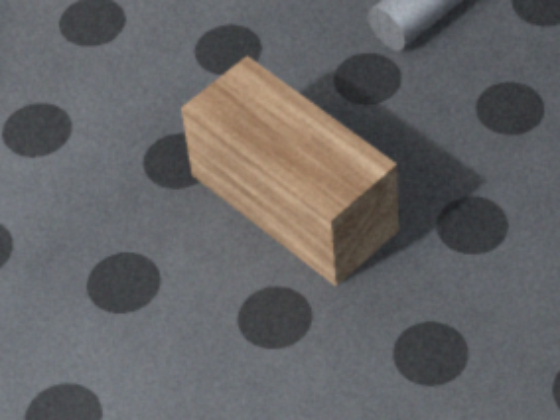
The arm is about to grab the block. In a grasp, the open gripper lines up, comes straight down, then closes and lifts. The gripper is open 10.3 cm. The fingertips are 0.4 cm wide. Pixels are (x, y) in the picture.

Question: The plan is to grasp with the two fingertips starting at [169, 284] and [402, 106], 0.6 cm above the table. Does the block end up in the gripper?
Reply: Yes
